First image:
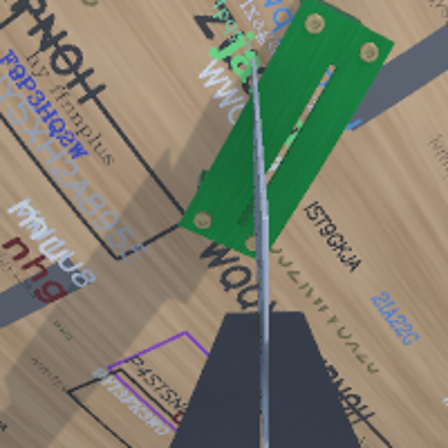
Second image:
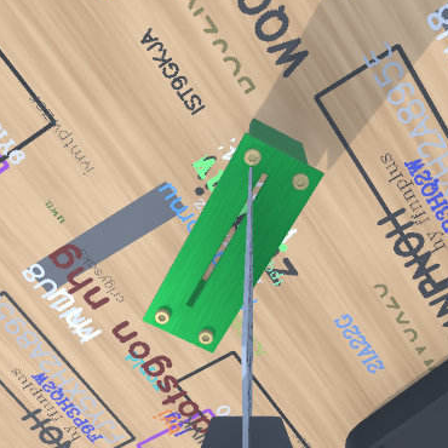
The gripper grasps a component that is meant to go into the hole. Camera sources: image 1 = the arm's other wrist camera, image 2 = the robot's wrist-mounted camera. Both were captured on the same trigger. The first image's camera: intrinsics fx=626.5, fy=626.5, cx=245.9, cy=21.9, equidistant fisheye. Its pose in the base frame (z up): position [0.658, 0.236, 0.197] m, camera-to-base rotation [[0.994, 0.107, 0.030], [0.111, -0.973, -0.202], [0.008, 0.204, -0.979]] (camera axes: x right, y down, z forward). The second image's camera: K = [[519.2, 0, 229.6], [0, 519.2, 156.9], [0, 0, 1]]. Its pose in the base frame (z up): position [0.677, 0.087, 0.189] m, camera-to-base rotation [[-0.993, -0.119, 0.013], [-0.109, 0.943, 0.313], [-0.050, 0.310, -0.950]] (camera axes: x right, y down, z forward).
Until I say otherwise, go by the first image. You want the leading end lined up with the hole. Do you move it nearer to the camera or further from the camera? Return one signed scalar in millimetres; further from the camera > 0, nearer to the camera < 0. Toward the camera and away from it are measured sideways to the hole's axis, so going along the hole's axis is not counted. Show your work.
The first image: leading end at [255, 150], hole at [285, 149]
The second image: leading end at [251, 244], hole at [225, 243]
Let g be the gap along the axis, d the offset away from the first image's camera, and s the offset to the right in the first image
s ≈ -8.4 mm
In the first image it looks -1.3 mm out along the axis: 0.4 g + 0.91 d + 0.05 s = -1.3
In the second image it looks -0.8 mm out along the axis: 0.46 g - 0.86 d + 0.2 s = -0.8
Solving: g = 0.1 mm, d = -1.0 mm
Final answer: 1.0
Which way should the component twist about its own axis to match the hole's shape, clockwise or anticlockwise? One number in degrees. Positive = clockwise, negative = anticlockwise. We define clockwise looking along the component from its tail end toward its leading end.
29
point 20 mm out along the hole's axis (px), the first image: [290, 181]
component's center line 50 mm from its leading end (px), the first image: [259, 244]
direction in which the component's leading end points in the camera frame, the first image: [-0.01, -0.20, 0.98]
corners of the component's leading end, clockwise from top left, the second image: [249, 171], [252, 171], [253, 311], [250, 311]
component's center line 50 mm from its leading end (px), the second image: [249, 342]
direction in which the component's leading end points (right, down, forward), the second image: [0.05, -0.31, 0.95]
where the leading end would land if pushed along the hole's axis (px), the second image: [251, 244]
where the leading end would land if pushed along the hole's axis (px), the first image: [255, 150]
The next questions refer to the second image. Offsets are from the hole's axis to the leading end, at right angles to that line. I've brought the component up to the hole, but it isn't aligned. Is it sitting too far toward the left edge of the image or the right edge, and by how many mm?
The right edge, 8.5 mm
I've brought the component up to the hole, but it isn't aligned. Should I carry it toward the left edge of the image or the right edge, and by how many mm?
The left edge, 8.5 mm
